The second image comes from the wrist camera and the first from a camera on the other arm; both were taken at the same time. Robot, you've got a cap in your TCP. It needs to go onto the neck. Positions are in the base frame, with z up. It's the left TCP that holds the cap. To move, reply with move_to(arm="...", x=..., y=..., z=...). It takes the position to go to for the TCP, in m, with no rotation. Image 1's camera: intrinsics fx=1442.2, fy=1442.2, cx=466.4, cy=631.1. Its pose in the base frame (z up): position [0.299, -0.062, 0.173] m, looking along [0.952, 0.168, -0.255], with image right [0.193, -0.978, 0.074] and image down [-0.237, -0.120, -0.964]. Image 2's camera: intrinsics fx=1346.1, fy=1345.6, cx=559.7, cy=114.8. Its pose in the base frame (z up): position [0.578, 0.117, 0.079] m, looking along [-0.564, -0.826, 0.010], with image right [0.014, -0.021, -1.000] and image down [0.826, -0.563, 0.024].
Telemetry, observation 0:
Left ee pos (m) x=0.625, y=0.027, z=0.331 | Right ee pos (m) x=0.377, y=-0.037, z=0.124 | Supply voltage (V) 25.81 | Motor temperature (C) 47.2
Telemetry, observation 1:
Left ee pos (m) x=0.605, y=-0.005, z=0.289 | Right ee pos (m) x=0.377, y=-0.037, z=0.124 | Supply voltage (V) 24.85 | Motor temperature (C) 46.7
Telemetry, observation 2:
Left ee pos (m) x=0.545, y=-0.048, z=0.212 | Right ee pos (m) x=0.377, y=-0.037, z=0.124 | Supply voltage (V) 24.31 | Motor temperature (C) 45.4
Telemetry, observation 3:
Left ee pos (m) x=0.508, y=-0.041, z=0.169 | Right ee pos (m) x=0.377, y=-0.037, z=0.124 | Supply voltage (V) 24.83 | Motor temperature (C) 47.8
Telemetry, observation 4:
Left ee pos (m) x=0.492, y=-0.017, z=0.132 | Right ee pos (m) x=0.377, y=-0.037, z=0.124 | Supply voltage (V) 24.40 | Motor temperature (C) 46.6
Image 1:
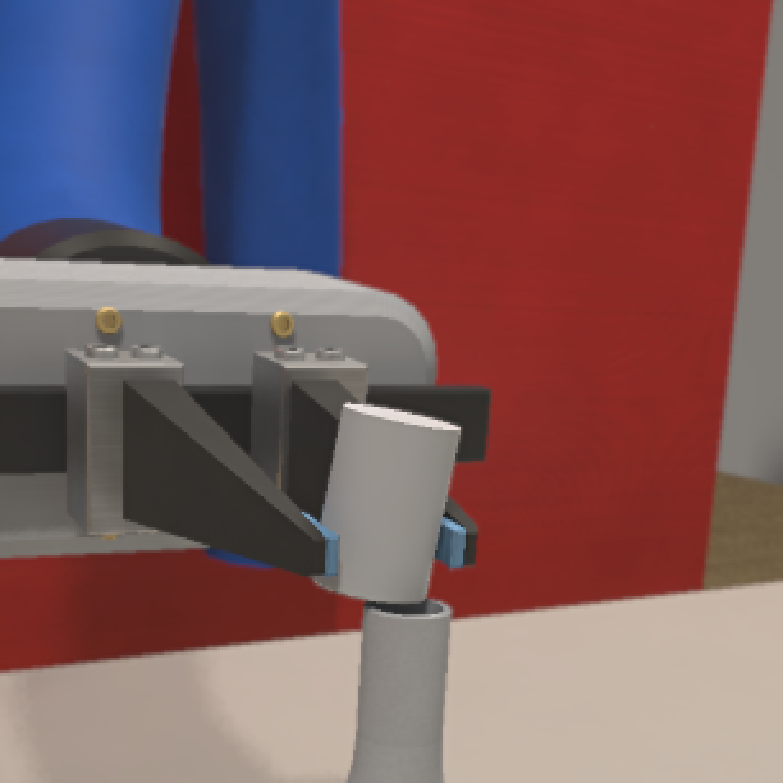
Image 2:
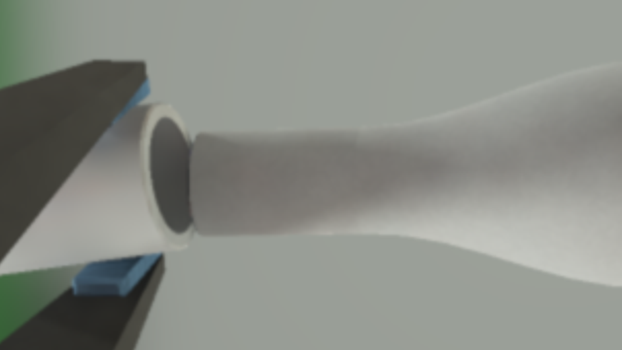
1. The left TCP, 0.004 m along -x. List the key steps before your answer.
Now at x=0.492, y=-0.017, z=0.132
Move by x=-0.004, y=0.000, z=0.000
x: 0.492 - 0.004 = 0.488
y: -0.017 + 0.000 = -0.017
z: 0.132 + 0.000 = 0.132
=> move_to(arm="left", x=0.488, y=-0.017, z=0.132)
